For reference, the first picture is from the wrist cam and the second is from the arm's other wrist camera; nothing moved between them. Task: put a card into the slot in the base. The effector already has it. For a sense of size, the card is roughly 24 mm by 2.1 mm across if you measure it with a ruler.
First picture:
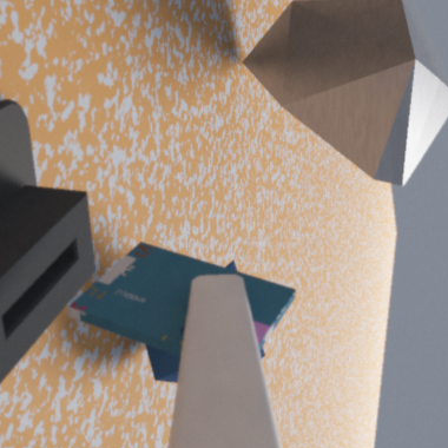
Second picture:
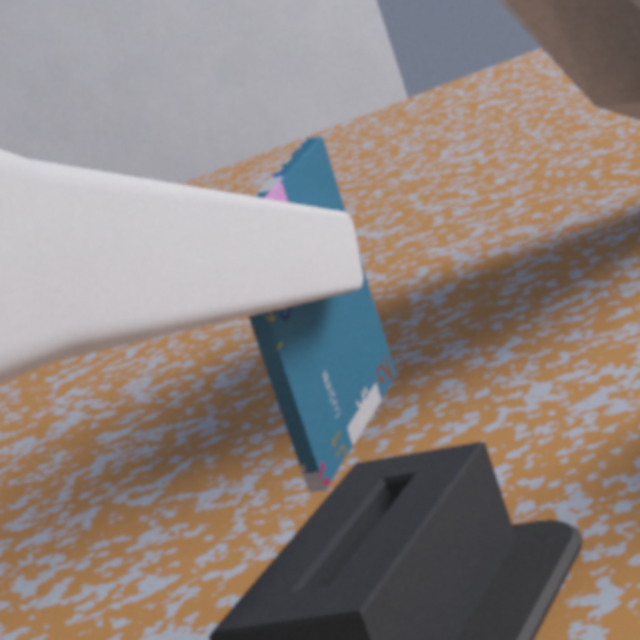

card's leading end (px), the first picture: (106, 276)
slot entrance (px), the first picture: (43, 285)
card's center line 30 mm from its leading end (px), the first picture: (260, 327)
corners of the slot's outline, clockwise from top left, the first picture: (75, 241), (77, 258), (6, 335), (3, 317)
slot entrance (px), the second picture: (357, 528)
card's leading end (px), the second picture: (355, 431)
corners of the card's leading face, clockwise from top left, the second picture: (381, 377), (396, 375), (326, 492), (308, 493)
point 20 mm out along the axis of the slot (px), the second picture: (300, 367)
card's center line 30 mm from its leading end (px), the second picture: (278, 197)
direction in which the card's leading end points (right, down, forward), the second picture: [0.21, 0.89, 0.40]
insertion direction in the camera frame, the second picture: [0.27, 0.93, 0.24]
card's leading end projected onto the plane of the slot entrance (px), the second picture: (380, 503)
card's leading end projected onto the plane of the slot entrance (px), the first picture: (59, 269)

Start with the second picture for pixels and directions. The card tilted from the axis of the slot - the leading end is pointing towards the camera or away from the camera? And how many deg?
away, 10°

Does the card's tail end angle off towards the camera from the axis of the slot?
yes

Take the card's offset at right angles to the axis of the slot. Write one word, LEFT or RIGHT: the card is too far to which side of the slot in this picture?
RIGHT

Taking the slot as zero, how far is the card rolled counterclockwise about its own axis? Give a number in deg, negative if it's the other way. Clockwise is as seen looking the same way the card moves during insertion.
0

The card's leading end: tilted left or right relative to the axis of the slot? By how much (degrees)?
left, 1°

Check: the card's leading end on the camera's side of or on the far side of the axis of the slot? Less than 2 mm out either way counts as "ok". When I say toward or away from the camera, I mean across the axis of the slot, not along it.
far side

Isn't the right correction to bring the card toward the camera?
Yes

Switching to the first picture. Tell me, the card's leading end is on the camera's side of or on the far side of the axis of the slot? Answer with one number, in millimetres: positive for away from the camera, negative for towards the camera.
5.2

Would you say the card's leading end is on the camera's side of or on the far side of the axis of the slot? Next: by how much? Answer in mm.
far side, 5.2 mm
